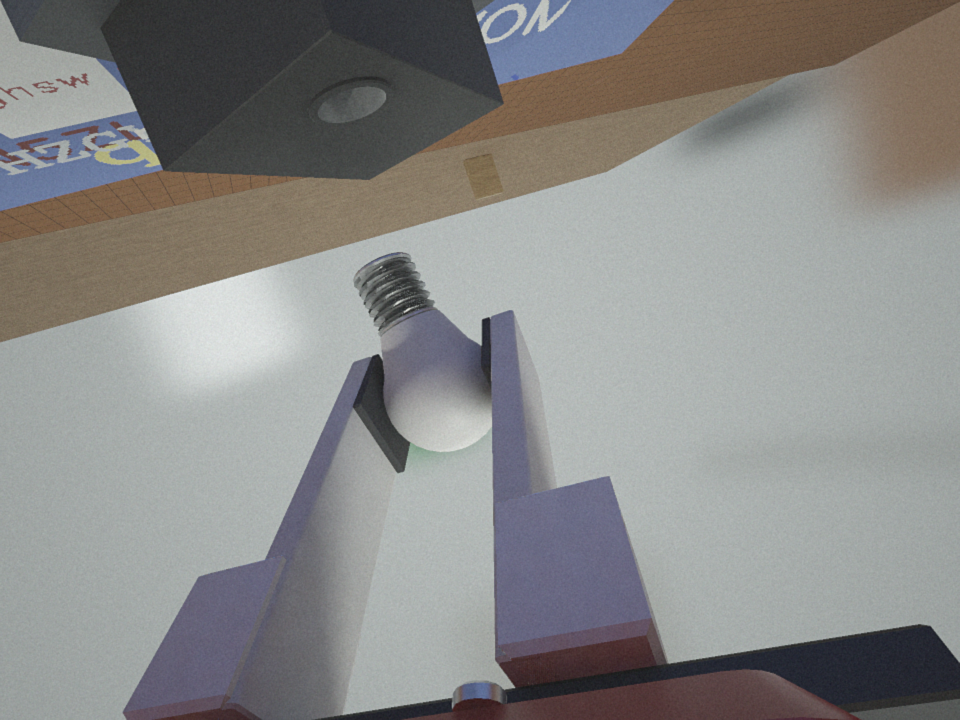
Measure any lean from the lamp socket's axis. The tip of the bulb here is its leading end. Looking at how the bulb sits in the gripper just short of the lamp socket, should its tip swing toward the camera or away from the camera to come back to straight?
Its tip should swing 15° toward the camera.
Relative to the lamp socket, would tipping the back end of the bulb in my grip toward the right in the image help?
No
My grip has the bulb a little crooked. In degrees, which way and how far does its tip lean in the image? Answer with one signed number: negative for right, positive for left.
6°
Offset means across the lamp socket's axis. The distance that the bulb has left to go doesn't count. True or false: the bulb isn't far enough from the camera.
True
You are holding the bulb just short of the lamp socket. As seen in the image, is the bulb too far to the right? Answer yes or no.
No
